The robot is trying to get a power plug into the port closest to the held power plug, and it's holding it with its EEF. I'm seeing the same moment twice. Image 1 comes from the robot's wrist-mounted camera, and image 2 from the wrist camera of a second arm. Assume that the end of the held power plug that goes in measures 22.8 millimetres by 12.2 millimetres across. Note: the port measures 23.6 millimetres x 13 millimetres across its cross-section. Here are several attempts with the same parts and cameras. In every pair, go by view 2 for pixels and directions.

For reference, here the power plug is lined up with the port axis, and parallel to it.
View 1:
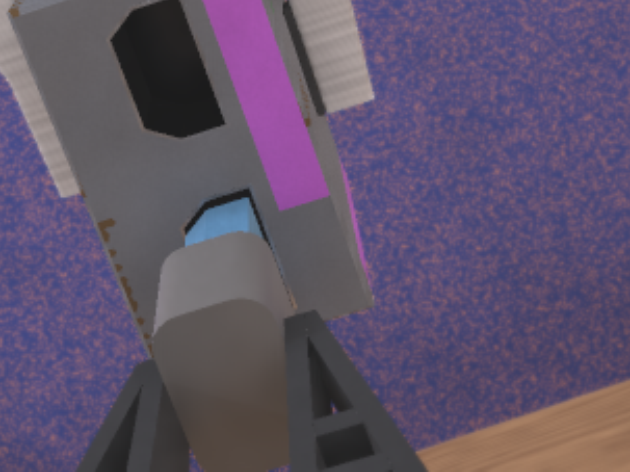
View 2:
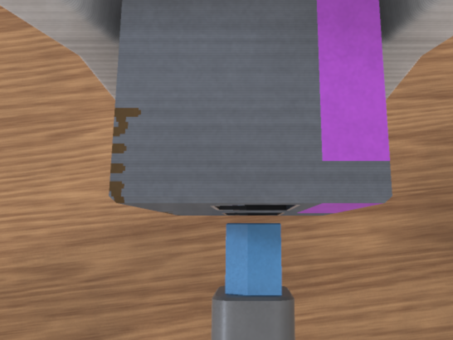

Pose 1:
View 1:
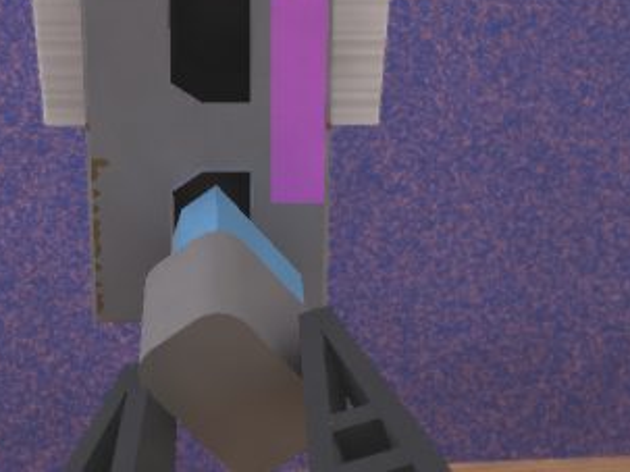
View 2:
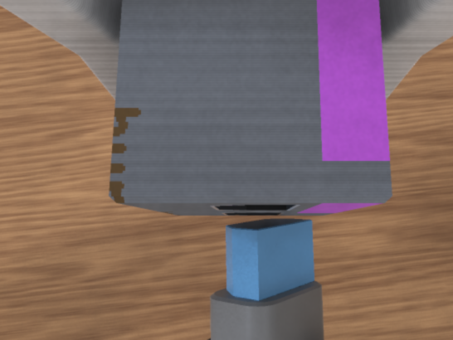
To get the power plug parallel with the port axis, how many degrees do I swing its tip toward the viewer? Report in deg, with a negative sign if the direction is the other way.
-6.9

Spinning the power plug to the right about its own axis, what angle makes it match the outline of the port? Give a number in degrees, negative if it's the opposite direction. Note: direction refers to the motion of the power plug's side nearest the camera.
38.5
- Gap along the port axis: 2.1 mm
